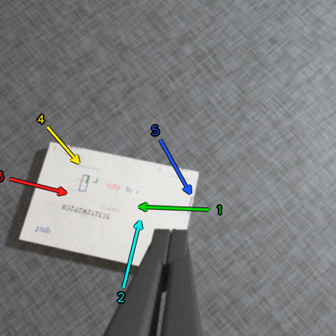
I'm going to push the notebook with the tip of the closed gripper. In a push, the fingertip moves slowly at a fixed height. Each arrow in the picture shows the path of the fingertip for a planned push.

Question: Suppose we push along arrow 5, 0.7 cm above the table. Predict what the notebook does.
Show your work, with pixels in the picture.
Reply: The push goes from [160, 140] to [189, 193].
In the picture, it goes mostly down.
The center of mass is at [112, 205].
The push's line passes right of the center of mass.
Pushing down, right of the center of mass, turns it clockwise.
Answer: It slides, and turns clockwise by about 20° (seen from above).
